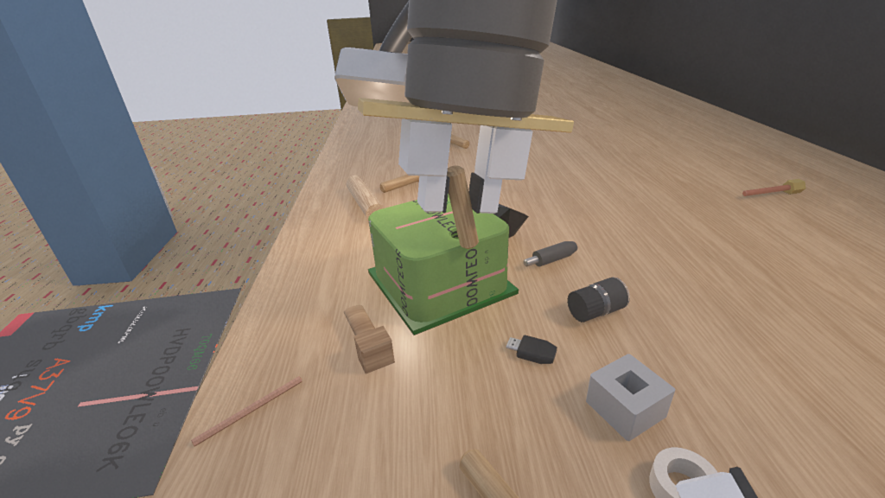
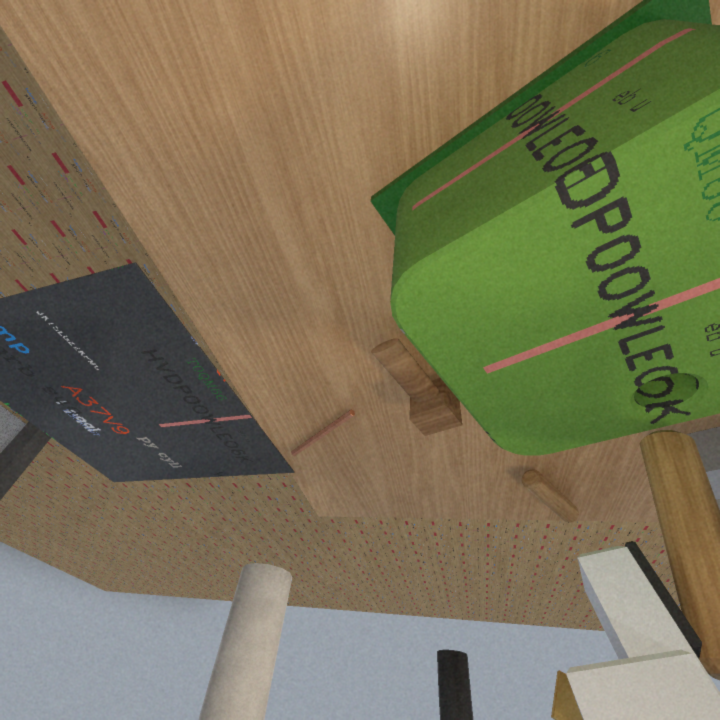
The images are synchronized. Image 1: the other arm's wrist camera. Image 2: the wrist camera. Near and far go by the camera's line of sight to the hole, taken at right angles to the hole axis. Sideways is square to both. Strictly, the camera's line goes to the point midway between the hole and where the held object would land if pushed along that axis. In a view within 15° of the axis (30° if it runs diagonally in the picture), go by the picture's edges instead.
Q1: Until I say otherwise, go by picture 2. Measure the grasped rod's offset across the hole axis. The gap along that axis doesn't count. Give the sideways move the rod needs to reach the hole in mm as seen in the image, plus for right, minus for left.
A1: +5 mm
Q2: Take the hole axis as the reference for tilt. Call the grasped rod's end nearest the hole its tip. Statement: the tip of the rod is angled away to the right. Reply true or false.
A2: true
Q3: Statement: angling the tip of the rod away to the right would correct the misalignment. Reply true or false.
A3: false
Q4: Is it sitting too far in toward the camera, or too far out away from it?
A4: Too far out away from it
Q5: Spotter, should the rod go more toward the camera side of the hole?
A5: Yes
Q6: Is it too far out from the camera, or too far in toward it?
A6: Too far out from the camera, 16 mm.
